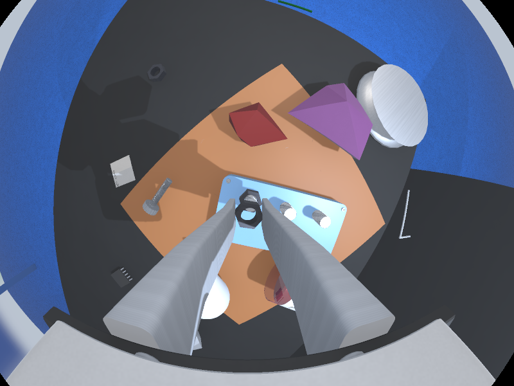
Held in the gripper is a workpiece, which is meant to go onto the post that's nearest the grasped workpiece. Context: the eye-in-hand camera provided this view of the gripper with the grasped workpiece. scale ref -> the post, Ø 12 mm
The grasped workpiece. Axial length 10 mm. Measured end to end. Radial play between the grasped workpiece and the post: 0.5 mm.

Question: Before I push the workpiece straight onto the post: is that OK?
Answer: Not yet. Tilt the workpiece's rear end 8° left, pivoting on its leading end. Shift the workpiece 3 mm right and 3 mm up in the image. Then guide it straight on.
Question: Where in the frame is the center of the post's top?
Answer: [250, 205]
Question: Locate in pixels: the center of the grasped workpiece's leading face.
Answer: [247, 212]
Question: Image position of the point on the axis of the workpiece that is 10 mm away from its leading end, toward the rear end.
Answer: [249, 216]
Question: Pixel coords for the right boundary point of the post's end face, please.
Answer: [257, 205]
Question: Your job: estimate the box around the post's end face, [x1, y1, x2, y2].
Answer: [244, 198, 257, 211]
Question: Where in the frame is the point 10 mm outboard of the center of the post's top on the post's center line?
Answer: [251, 208]
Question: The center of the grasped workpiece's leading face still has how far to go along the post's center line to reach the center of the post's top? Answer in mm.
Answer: Hard to tell from nearly end-on: about 7 to 25 mm. A look from the side would settle it.
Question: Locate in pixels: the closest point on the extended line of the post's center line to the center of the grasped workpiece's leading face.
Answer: [251, 209]
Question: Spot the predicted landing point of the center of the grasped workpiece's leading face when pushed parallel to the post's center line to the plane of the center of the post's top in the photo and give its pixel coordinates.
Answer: [247, 208]
